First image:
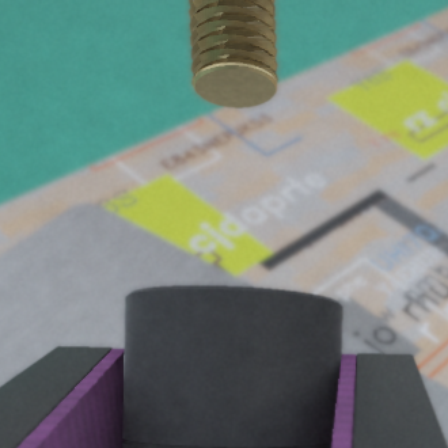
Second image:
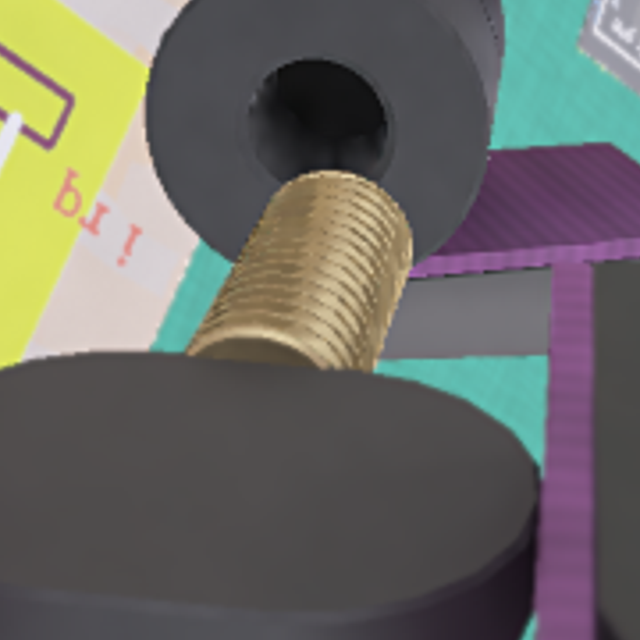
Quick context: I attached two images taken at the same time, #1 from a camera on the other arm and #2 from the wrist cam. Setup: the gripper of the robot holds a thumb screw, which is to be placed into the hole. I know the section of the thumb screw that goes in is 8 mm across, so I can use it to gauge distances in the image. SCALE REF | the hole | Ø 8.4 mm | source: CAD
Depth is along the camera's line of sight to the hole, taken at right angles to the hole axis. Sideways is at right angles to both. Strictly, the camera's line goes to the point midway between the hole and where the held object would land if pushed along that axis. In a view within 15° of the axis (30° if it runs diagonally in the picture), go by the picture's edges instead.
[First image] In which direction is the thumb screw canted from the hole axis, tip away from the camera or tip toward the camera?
Toward
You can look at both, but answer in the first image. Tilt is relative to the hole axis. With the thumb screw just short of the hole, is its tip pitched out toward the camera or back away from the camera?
Out toward the camera
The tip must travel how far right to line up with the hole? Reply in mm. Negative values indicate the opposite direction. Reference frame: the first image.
+0.5
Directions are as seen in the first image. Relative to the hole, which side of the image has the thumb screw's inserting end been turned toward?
Right
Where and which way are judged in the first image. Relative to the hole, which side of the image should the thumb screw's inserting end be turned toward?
Left
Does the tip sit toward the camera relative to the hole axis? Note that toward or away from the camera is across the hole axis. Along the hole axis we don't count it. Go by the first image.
Yes
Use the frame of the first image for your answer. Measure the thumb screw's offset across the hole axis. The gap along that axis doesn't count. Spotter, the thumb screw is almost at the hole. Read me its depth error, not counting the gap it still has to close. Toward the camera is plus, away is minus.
+3.6 mm
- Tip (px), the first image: x=235, y=89
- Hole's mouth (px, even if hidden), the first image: x=236, y=300
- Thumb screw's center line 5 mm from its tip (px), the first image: x=233, y=36
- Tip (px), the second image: x=337, y=240
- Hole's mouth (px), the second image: x=316, y=131
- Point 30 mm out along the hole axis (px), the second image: x=225, y=327
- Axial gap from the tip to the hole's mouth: 18.7 mm
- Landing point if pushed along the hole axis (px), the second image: x=376, y=131
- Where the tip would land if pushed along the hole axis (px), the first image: x=231, y=295
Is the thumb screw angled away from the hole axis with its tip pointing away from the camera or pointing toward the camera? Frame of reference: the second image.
Toward
